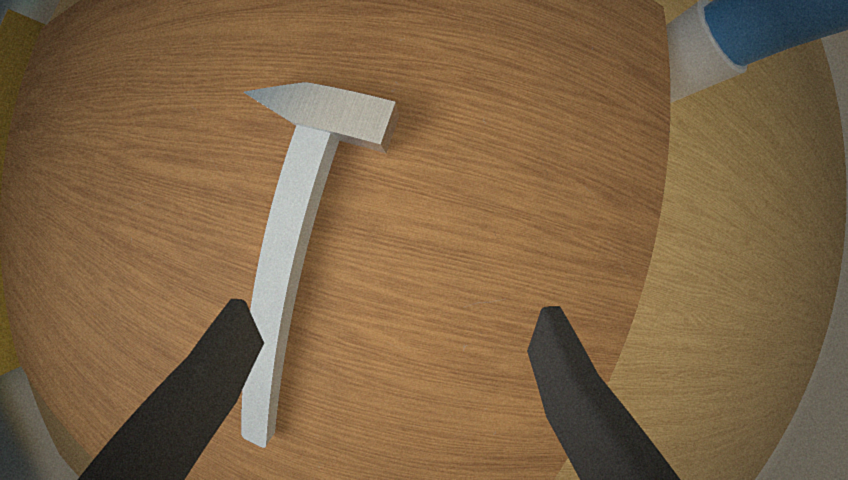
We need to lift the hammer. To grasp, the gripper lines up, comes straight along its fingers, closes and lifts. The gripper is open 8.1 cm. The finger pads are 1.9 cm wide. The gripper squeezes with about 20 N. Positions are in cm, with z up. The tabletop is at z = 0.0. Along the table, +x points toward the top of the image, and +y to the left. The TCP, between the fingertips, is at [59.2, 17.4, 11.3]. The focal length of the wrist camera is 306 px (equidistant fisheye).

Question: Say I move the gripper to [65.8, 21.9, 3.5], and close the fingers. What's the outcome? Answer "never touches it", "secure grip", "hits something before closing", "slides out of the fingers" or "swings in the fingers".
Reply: never touches it

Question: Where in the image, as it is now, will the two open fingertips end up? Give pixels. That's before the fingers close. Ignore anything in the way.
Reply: [256, 157] and [396, 149]

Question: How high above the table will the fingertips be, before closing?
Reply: 3.5 cm

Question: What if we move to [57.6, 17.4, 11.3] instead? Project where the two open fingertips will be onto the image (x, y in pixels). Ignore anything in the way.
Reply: [263, 368] and [527, 378]

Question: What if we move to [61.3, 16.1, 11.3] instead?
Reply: [286, 253] and [579, 255]

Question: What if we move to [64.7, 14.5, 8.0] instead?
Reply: [365, 151] and [576, 158]

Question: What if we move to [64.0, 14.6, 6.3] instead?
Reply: [369, 176] and [555, 180]

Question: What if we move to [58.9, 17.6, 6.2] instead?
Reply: [308, 291] and [489, 294]

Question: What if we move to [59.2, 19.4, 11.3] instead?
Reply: [207, 317] and [463, 335]

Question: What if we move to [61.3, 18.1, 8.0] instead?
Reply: [278, 241] and [488, 243]

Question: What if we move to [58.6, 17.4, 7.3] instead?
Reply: [305, 305] and [499, 309]
